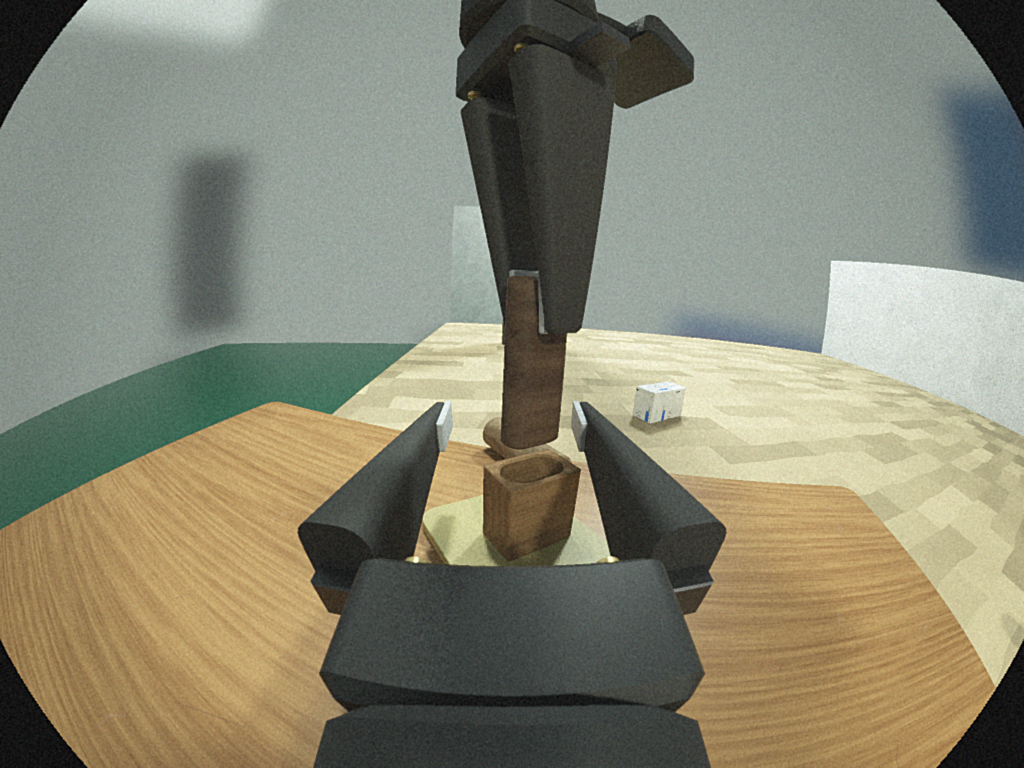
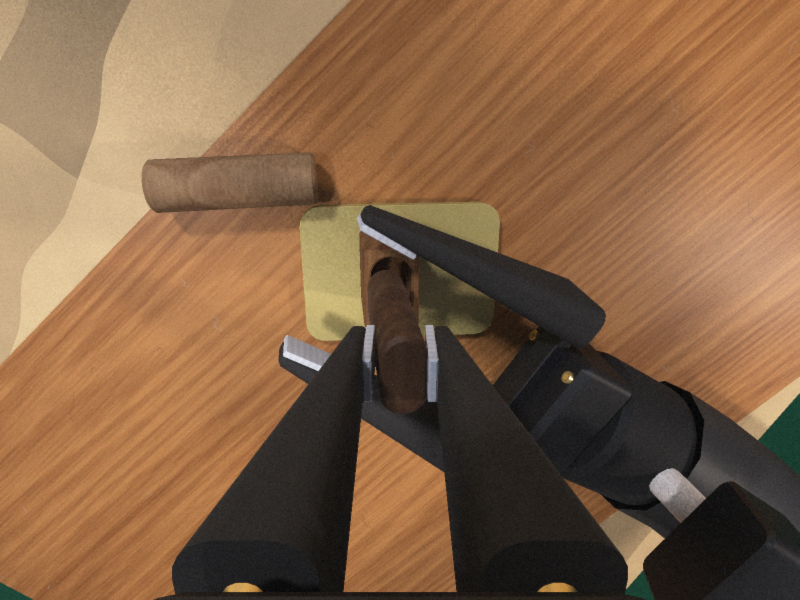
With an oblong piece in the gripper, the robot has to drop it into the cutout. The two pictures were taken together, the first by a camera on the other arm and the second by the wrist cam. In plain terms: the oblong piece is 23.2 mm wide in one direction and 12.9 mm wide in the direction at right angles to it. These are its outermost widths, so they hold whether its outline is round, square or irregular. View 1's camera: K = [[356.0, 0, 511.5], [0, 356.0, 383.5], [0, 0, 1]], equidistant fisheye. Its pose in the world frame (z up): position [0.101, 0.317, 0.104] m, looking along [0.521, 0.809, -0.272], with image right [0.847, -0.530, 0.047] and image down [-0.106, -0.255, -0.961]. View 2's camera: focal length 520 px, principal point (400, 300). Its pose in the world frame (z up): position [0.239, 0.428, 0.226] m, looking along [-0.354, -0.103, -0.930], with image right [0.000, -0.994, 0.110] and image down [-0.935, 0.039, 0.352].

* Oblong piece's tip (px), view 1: (529, 440)
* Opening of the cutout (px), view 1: (532, 467)
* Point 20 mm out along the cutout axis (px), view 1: (536, 418)
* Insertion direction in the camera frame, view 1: [-0.05, 0.96, 0.27]
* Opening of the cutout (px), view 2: (391, 289)
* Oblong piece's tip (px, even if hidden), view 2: (385, 299)
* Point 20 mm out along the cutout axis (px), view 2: (396, 309)
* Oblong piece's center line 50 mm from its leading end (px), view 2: (400, 362)
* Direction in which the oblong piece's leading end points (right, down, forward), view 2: [-0.11, -0.35, 0.93]
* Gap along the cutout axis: 10.0 mm
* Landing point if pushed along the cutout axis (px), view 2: (383, 290)
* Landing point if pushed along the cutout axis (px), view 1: (528, 463)
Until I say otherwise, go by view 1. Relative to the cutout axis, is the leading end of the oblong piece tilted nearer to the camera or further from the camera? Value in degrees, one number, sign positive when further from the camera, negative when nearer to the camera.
0
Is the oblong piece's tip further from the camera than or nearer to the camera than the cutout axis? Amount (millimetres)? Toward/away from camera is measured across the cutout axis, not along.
Further, 2.5 mm
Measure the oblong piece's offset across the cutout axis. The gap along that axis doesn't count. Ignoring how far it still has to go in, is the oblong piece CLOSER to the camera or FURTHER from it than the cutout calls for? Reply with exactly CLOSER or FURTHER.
FURTHER
